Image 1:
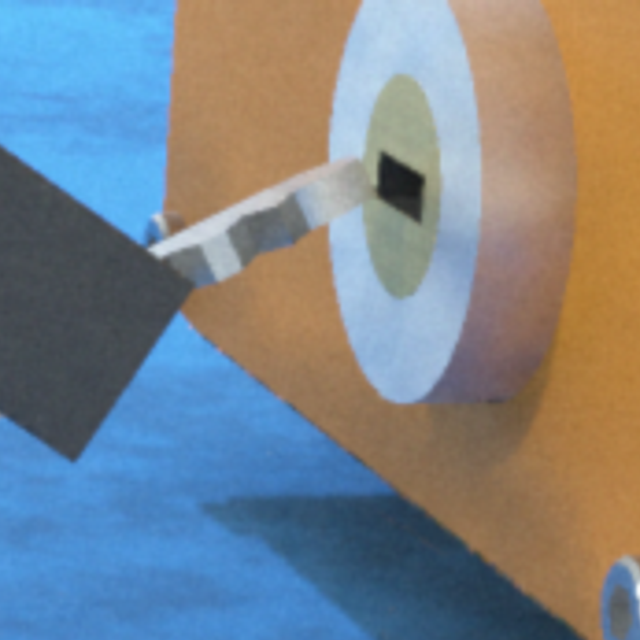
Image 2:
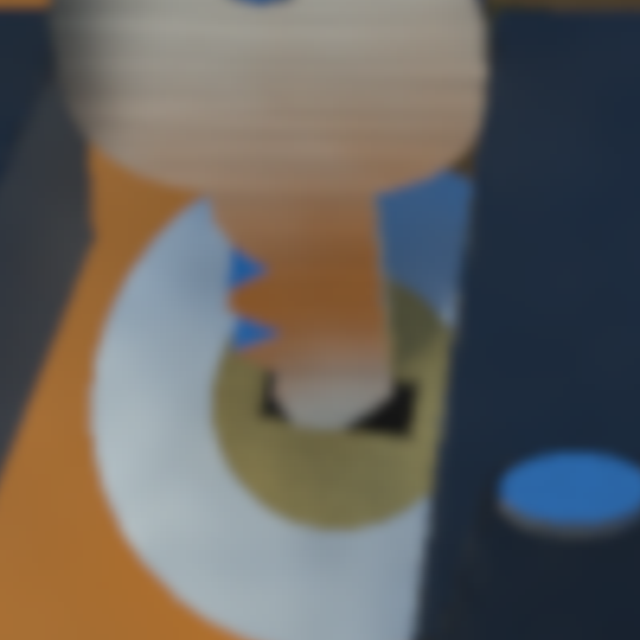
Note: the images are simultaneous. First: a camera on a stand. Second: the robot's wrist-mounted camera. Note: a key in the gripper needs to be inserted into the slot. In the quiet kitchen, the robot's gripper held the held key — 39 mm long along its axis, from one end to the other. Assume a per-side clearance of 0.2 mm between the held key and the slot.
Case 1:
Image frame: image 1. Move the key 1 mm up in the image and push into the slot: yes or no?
No. That move goes the wrong way. Tilt the key's tail end 26° up in the image and 8° towards the camera, pivoting on its leading end. Roll it 10° clockwise, as seen from its tail end. Shift the key 1 mm down in the image. Then guide it straight in.

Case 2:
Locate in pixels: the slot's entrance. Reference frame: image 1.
(400, 186)

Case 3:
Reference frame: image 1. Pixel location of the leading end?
(364, 175)

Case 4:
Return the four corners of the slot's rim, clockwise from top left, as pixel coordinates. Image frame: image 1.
(379, 148), (426, 175), (422, 225), (376, 197)

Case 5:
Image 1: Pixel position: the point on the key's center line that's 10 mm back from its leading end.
(219, 247)

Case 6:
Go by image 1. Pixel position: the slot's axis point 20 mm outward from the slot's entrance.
(86, 184)

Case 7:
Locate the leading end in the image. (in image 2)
(320, 406)

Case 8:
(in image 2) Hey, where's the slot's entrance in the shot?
(339, 400)

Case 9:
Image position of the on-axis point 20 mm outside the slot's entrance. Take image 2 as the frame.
(248, 336)

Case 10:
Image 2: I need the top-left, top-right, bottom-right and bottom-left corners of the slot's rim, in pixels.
(268, 360), (421, 382), (411, 440), (258, 417)

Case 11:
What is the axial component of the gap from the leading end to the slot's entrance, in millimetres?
3 mm

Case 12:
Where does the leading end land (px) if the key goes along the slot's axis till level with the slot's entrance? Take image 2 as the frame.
(331, 413)

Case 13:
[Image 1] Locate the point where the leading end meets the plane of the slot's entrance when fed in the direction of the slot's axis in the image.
(403, 175)
